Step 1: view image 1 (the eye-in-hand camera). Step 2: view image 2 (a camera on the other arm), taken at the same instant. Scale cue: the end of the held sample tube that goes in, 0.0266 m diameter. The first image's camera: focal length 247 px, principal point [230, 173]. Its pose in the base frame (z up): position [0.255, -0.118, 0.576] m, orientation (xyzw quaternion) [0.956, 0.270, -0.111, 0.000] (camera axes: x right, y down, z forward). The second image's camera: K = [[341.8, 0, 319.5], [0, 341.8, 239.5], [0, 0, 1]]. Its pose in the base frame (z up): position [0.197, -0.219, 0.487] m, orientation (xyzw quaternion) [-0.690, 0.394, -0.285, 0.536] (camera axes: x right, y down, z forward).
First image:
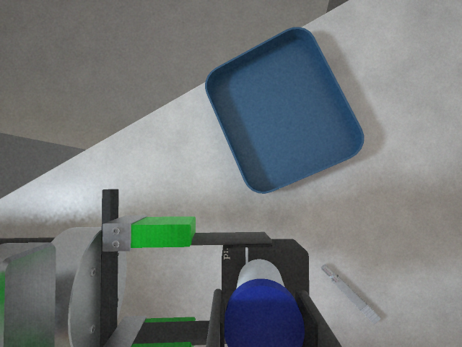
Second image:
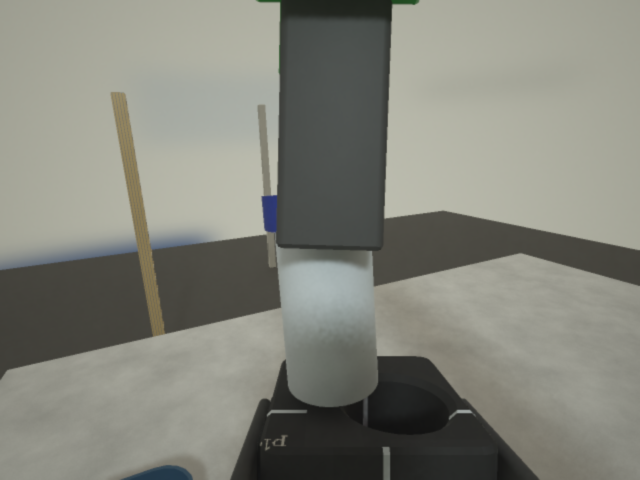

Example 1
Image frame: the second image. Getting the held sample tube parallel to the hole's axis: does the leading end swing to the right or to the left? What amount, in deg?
Left, 3°
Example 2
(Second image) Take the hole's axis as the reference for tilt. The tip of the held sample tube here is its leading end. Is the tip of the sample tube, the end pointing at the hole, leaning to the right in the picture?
Yes
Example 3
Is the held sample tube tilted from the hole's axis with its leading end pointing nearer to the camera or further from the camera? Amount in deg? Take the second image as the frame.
Further, 6°
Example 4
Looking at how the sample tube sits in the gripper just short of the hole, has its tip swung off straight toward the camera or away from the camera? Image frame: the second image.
Its tip has swung 6° away from the camera.
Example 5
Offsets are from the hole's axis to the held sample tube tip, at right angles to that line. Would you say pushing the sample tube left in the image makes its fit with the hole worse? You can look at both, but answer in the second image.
Yes
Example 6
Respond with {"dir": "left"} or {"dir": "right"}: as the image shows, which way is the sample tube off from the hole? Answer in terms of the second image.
{"dir": "left"}
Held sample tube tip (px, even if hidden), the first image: [259, 280]
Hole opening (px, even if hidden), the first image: [257, 307]
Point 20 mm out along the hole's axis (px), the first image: [261, 325]
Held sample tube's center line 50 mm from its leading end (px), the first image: [262, 320]
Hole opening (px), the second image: [394, 398]
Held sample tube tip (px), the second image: [333, 381]
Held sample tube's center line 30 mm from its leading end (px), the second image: [326, 284]
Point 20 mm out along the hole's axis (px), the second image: [395, 331]
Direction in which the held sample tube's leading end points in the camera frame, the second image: [0.07, 0.99, 0.14]
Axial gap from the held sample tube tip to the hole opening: 5 mm
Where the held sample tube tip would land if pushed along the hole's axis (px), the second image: [333, 397]
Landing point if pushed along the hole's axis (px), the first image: [258, 277]
